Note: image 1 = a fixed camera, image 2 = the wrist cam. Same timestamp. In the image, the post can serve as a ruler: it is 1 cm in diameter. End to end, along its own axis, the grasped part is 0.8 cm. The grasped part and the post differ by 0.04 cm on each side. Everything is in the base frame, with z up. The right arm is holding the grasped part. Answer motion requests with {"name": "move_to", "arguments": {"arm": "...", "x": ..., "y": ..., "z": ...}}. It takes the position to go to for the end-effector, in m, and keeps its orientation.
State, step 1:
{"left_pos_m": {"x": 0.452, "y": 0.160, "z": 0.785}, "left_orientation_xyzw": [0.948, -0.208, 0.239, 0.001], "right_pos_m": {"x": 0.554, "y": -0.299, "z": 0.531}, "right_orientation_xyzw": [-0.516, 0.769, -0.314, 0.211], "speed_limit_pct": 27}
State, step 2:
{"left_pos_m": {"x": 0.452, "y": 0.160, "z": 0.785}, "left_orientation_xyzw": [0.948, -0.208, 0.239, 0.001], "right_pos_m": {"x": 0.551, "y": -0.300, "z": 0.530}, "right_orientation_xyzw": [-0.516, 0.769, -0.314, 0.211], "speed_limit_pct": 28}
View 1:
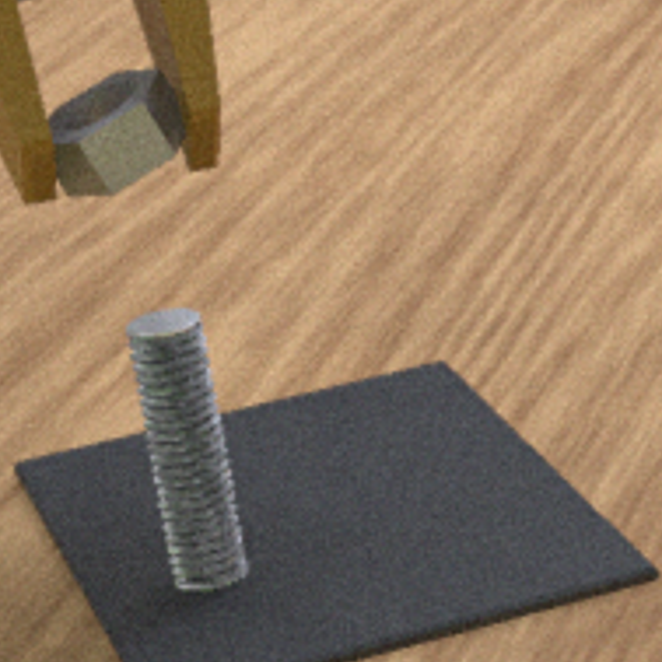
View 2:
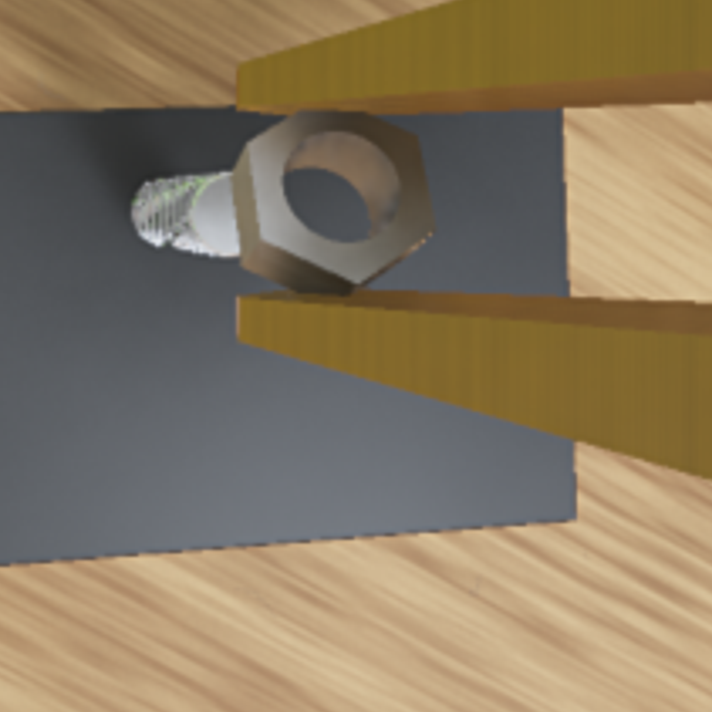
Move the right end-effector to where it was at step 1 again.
{"name": "move_to", "arguments": {"arm": "right", "x": 0.554, "y": -0.299, "z": 0.531}}

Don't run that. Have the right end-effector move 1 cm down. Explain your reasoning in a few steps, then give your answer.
Now at {"x": 0.551, "y": -0.300, "z": 0.530}
Move by {"x": 0.000, "y": 0.000, "z": -0.010}
x: 0.551 + 0.000 = 0.551
y: -0.300 + 0.000 = -0.300
z: 0.530 - 0.010 = 0.520
So: {"name": "move_to", "arguments": {"arm": "right", "x": 0.551, "y": -0.300, "z": 0.520}}

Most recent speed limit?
28%
